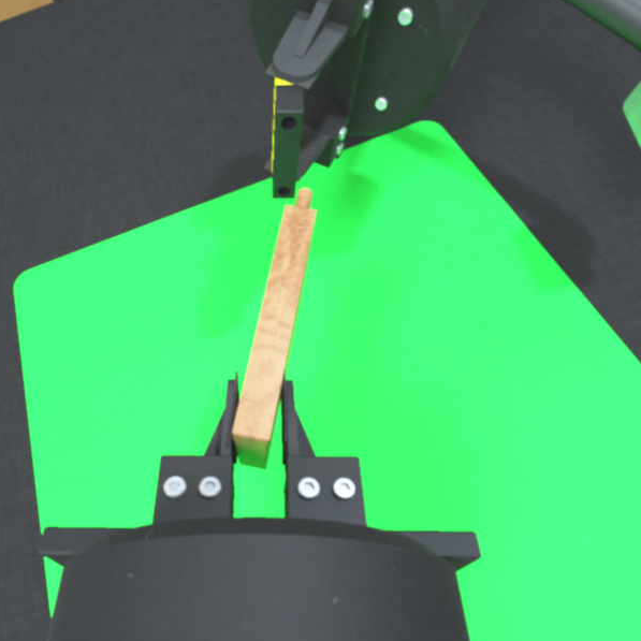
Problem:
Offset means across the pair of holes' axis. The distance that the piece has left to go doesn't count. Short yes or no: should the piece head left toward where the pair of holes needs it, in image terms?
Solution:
Yes

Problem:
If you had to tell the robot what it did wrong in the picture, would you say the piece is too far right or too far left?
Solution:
I'd say it's too far right.

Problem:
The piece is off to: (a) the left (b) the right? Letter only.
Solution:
b

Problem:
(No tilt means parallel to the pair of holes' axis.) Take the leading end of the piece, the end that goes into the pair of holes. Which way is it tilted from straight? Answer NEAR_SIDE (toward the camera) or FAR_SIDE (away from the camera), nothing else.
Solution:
FAR_SIDE

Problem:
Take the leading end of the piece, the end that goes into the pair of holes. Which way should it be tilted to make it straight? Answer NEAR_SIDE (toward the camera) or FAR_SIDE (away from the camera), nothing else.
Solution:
NEAR_SIDE

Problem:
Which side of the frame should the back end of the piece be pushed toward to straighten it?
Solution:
Right

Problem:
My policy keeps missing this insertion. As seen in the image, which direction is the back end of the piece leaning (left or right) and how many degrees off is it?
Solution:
Left, 11 degrees

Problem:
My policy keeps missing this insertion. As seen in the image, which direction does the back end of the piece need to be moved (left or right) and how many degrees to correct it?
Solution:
Right, 11 degrees
